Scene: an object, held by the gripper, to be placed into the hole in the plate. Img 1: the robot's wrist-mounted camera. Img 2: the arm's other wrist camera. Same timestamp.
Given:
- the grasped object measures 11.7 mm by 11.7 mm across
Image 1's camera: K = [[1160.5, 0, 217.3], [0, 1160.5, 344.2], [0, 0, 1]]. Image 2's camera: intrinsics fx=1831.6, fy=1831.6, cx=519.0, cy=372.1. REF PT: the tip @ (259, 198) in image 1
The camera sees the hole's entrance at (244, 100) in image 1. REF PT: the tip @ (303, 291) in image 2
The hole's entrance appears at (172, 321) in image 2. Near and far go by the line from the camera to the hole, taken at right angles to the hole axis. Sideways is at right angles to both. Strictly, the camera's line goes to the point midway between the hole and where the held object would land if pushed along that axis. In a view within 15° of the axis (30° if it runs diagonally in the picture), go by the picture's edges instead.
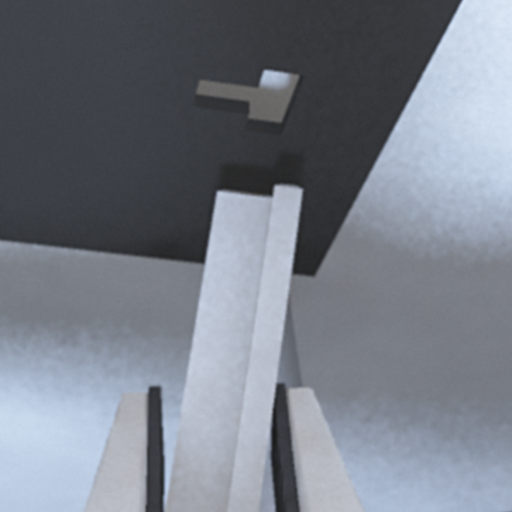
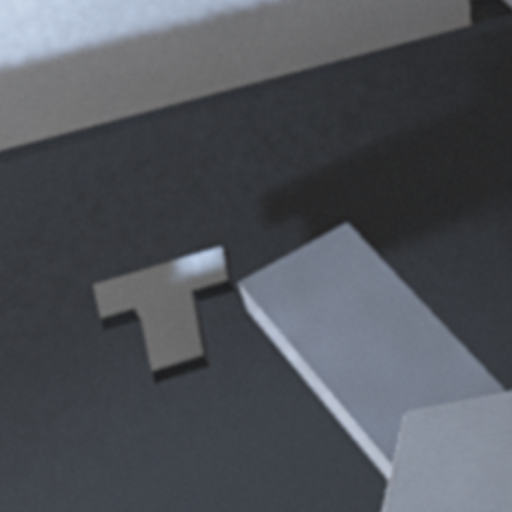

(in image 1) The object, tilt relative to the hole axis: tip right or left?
right
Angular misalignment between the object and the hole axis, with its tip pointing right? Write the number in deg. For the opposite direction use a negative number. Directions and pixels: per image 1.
7.0
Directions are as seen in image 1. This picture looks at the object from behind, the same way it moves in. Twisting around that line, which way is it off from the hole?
Counterclockwise.
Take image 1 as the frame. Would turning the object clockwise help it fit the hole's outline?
Yes.
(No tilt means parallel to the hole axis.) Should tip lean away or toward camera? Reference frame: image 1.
away
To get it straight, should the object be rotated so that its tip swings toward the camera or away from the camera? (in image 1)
Away from the camera
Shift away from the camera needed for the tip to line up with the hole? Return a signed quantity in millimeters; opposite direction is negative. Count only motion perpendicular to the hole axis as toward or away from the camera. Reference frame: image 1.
-12
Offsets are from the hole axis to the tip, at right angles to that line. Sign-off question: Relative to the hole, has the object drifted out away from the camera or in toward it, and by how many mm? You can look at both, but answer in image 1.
Out away from the camera, 12 mm
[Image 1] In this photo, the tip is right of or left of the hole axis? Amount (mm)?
right, 2 mm
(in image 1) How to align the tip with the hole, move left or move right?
left
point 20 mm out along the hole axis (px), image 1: (242, 226)
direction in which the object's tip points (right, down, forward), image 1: [0.15, -0.93, 0.35]
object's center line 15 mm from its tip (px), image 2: (382, 382)
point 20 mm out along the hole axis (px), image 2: (242, 435)
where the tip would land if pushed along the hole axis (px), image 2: (273, 250)
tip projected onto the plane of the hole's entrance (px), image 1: (259, 151)
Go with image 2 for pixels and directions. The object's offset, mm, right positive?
12 mm
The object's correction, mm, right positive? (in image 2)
-12 mm
